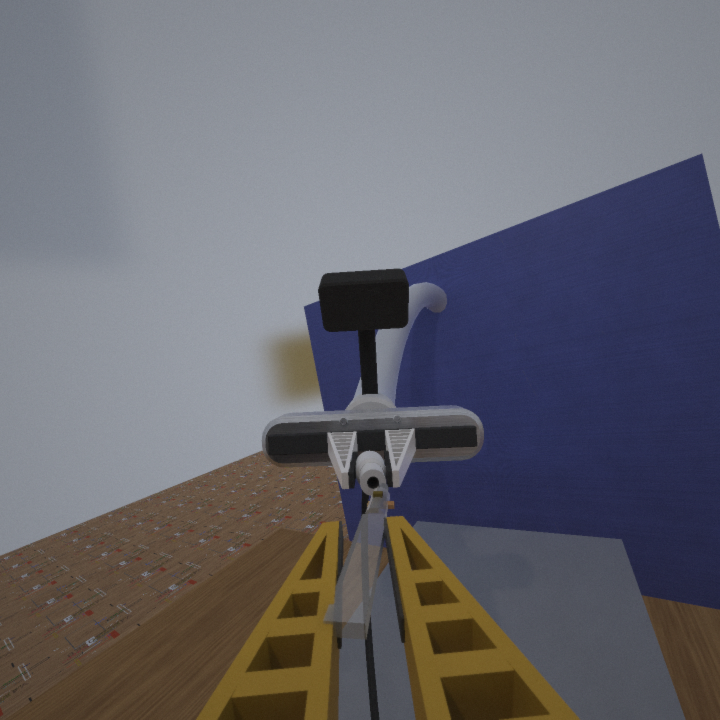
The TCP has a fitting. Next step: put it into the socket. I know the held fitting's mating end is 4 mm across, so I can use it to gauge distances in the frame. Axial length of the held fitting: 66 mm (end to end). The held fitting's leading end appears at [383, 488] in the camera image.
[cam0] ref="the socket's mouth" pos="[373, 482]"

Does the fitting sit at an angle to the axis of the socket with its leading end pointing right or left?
Right
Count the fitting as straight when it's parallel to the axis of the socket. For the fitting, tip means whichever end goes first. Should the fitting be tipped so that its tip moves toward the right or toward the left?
Its tip should move toward the left.
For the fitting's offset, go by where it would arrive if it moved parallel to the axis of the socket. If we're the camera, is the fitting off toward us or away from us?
away from us
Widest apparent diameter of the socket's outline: 11 px
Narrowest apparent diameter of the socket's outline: 11 px
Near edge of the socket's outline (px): [371, 477]
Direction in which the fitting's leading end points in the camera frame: [0.17, 0.04, 0.98]
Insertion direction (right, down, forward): [-0.02, 0.04, 1.00]
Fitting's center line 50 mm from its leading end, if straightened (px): [405, 572]
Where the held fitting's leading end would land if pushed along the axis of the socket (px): [382, 487]
